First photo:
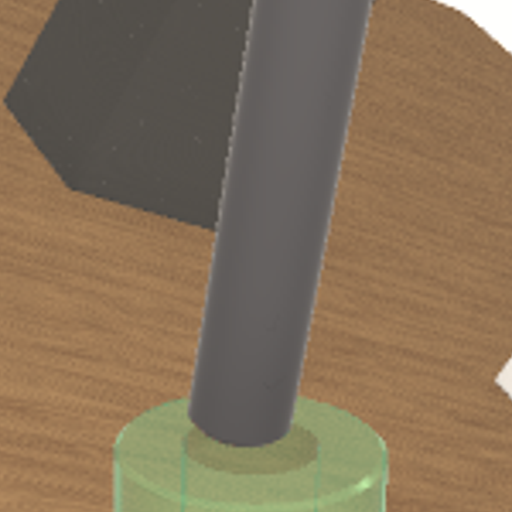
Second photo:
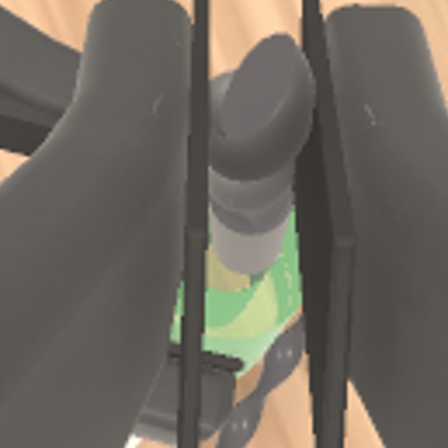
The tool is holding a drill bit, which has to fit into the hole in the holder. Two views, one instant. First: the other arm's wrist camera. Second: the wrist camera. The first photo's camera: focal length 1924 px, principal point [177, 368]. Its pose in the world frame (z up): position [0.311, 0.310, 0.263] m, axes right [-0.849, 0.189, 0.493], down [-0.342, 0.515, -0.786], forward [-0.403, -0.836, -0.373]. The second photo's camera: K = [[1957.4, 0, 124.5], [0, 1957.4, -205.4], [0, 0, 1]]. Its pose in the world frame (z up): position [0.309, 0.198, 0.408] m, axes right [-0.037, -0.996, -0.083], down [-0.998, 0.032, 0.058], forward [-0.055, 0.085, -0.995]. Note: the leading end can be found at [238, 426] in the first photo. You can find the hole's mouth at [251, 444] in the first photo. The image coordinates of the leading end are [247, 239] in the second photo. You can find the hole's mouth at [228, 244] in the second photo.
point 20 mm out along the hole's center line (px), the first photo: [259, 156]
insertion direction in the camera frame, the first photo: [-0.01, 0.92, 0.39]
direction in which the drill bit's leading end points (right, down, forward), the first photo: [-0.14, 0.88, 0.46]
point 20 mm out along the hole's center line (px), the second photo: [250, 199]
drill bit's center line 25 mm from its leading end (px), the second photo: [249, 210]
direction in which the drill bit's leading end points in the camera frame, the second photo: [0.05, 0.32, 0.95]
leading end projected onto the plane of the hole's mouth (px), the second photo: [246, 240]
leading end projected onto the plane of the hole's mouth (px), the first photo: [237, 433]
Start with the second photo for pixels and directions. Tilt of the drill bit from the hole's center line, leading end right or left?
right
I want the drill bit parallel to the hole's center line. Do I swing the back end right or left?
right
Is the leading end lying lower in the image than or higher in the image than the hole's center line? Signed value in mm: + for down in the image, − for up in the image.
-0.5
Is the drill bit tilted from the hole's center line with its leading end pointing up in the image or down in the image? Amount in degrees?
6.1 degrees up
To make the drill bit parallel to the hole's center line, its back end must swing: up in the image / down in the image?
up
